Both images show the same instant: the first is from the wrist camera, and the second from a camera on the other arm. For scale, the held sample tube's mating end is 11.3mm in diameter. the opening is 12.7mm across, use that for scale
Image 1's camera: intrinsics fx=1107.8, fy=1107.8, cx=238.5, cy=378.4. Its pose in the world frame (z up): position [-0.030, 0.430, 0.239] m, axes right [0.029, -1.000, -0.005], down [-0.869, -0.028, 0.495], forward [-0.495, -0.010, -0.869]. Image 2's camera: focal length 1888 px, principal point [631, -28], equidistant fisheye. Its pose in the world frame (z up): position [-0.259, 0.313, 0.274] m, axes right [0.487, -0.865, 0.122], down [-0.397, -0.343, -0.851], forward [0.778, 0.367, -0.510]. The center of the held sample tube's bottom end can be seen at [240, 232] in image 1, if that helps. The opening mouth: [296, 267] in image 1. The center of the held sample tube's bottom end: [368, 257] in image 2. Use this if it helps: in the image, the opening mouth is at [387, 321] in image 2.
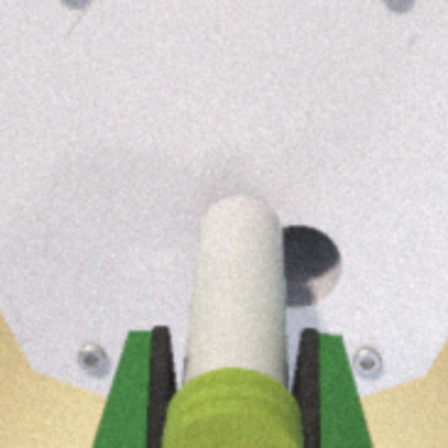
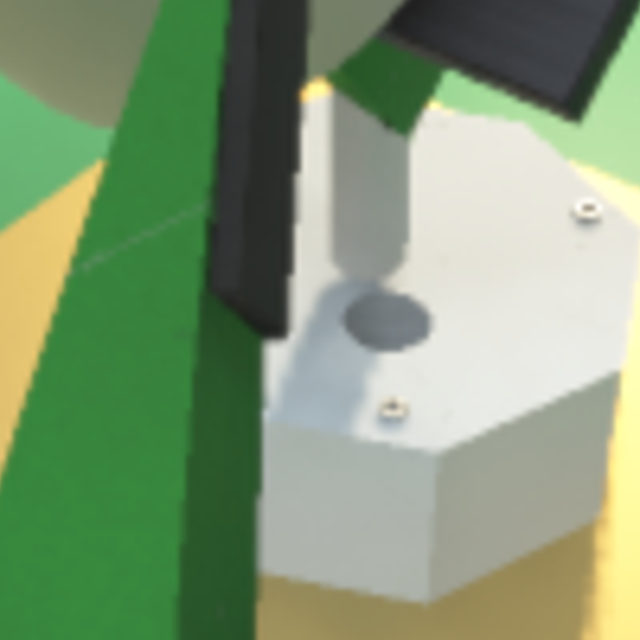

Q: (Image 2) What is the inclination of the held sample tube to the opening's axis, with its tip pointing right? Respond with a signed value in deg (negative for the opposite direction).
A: 1.6

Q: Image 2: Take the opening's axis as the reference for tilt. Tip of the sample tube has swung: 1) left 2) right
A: 2

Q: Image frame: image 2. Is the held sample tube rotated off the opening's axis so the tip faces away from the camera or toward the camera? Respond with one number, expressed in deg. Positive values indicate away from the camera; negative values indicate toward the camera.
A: 1.4

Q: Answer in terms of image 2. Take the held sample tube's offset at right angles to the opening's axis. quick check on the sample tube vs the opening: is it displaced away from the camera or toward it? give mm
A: away from the camera, 10 mm

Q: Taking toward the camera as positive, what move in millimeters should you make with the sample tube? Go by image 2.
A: 10 mm
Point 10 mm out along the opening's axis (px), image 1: [300, 297]
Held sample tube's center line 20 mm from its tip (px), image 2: [369, 147]
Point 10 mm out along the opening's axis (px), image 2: [390, 267]
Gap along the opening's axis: 3 mm
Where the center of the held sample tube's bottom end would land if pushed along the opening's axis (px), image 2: [367, 274]
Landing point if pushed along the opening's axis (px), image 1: [240, 223]

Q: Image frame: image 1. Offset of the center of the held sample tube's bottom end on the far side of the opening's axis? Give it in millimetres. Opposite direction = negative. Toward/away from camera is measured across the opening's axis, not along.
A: -7

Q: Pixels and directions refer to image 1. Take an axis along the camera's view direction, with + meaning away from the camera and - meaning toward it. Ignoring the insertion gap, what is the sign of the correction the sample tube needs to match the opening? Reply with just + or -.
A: +
